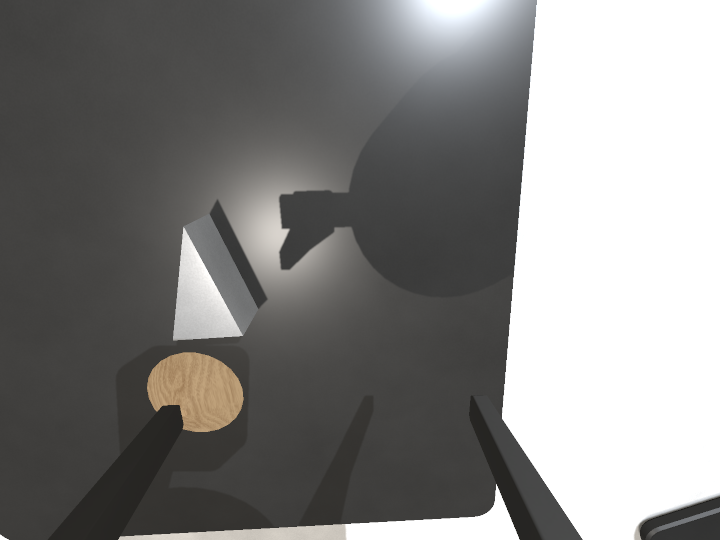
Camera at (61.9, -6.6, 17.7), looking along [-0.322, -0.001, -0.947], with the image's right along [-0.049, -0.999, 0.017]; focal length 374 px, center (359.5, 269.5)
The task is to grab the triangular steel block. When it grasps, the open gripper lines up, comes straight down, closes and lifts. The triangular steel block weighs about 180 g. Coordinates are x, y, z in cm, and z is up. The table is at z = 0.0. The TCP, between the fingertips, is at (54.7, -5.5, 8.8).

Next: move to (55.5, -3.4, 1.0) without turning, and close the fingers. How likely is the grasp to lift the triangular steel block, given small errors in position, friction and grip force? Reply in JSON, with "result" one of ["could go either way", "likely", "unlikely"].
{"result": "unlikely"}

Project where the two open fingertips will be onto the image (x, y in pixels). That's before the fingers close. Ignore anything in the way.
(205, 290) and (379, 284)

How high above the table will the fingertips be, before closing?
1.0 cm
